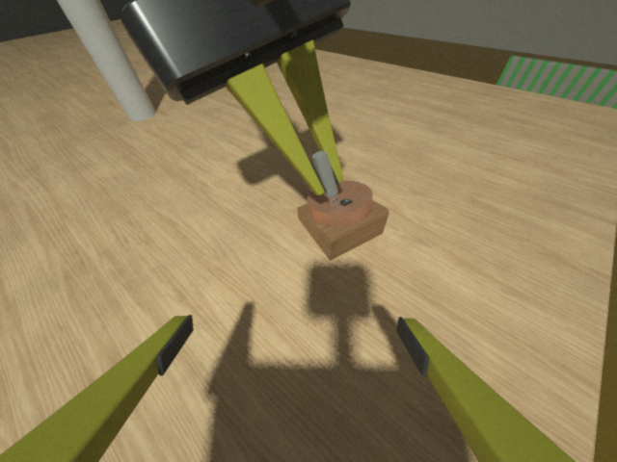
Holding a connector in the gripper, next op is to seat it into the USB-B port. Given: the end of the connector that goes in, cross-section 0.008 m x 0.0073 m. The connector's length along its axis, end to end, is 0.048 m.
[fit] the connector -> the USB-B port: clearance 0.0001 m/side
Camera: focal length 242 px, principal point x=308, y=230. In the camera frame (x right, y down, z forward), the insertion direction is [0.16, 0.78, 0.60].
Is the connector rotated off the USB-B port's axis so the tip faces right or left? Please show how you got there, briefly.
Tip at x=334, y=204
30 mm back along its center line: x=325, y=175
If it were straight, that would be at x=330, y=172
The difference has a component of 5.3 px left
At about 1.27 px/mm, that's 5.3 / 1.27 = 4.2 mm
Its tail end leans asin(4.2 / 30) = 8° that way, so its tip points right
Answer: right

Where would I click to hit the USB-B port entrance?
x=345, y=202

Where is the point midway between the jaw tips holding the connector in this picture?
x=330, y=187

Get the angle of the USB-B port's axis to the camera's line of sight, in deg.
59

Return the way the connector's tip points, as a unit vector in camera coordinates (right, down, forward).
[0.30, 0.70, 0.64]

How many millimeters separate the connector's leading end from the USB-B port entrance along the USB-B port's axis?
0.8 mm

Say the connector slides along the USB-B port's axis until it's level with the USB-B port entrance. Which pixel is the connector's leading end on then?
x=334, y=205

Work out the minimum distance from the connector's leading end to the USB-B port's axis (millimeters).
10.2
